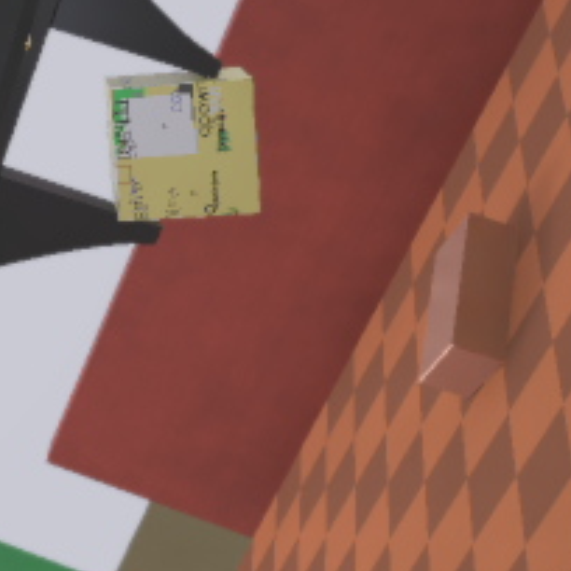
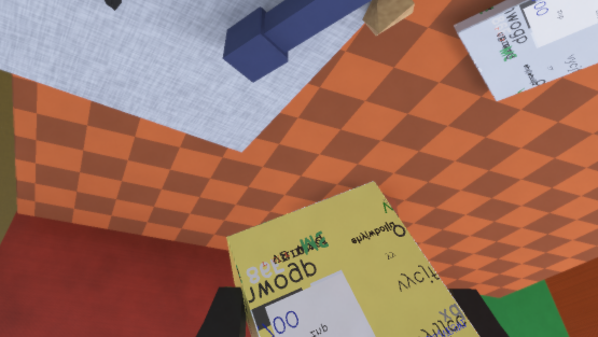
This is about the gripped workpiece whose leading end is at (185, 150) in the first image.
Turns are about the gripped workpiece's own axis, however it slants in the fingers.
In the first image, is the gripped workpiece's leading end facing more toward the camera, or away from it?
Toward

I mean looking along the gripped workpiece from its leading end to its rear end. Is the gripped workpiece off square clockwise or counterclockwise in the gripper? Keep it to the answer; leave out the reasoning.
Counterclockwise

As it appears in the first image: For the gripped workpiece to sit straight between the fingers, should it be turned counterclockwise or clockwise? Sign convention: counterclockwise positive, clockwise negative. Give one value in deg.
-22.7

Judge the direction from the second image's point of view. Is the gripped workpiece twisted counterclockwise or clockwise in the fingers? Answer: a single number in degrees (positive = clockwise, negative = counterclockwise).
-22.7

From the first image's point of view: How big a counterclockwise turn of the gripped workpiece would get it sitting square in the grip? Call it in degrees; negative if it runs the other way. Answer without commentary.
-22.7
